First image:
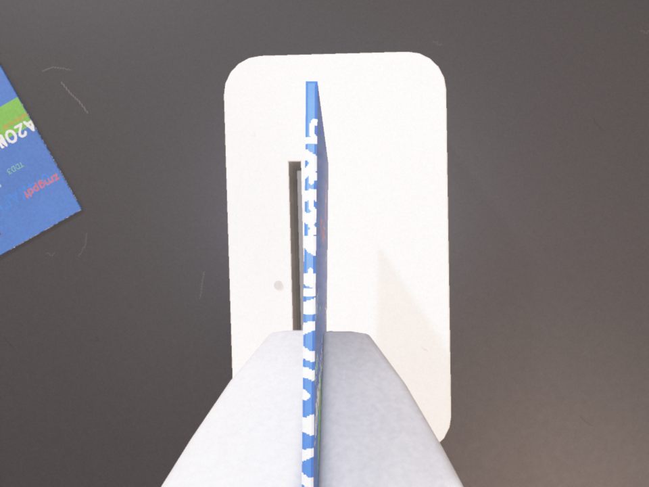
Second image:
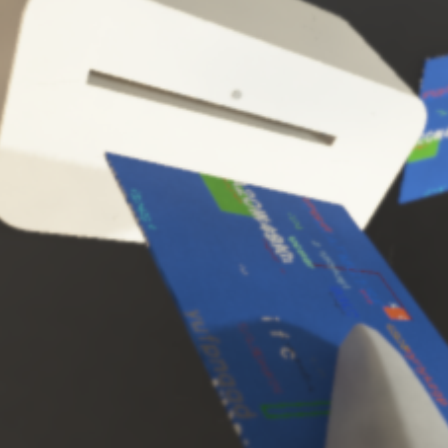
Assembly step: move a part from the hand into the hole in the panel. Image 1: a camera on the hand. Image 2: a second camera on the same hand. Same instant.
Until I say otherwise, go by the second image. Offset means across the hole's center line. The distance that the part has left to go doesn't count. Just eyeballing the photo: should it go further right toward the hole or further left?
It should go further right.
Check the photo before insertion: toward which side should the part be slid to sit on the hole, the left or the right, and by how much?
The right, 6 mm
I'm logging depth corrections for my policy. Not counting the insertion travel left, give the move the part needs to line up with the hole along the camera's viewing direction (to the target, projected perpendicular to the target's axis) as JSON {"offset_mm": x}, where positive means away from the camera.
{"offset_mm": -3}
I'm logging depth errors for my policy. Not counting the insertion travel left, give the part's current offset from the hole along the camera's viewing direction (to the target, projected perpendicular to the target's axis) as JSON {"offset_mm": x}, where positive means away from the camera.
{"offset_mm": 3}
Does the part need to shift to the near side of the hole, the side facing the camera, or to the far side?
near
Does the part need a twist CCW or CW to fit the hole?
It needs a 2° twist CCW.
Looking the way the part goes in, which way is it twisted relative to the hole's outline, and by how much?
Clockwise, 2°
